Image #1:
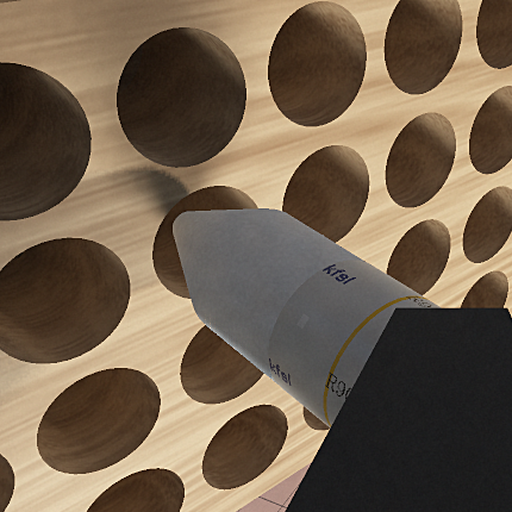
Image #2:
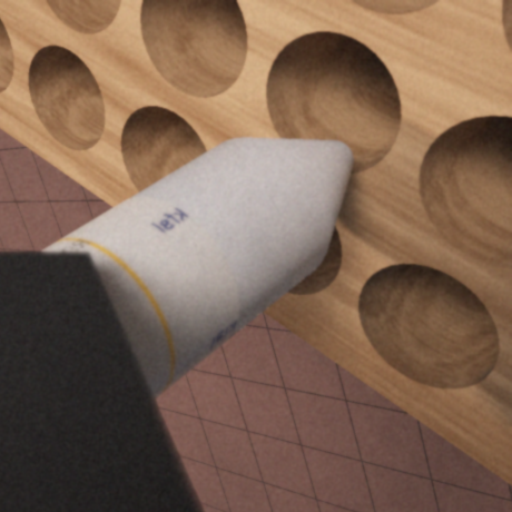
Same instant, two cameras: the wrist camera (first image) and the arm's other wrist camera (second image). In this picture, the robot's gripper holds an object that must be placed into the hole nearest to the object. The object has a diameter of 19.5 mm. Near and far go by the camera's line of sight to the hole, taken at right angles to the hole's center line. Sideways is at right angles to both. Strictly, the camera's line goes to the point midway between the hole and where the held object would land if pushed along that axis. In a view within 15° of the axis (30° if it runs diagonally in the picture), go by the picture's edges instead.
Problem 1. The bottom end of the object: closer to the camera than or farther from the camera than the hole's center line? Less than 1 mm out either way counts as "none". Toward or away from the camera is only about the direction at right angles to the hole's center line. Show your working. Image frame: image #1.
Image #1: tip at (187,226), hole at (211,244)
Image #2: tip at (337,157), hole at (329,105)
Let g be the gap along the axis, d the offset away from image #1's camera, and s the offset downward in image #1
s ≈ -0.1 mm
In image #1 it looks -4.4 mm out along the axis: 0.64 g + 0.77 d = -4.4
In image #2 it looks 2.7 mm out along the axis: 0.61 g - 0.26 d - 0.75 s = 2.7
Solving: g = 1.4 mm, d = -6.9 mm
Answer: closer
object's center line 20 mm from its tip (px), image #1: (263,280)
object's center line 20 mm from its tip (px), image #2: (247,219)
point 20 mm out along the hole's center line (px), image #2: (238,163)
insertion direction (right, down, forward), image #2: [0.73, -0.45, 0.52]
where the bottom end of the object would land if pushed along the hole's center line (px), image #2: (343,153)
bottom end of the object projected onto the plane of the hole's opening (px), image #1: (182,222)
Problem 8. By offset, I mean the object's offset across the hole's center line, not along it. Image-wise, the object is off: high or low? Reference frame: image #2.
Low
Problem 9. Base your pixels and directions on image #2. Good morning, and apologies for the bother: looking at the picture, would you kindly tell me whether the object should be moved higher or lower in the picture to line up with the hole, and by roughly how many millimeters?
Higher, by 6.4 mm
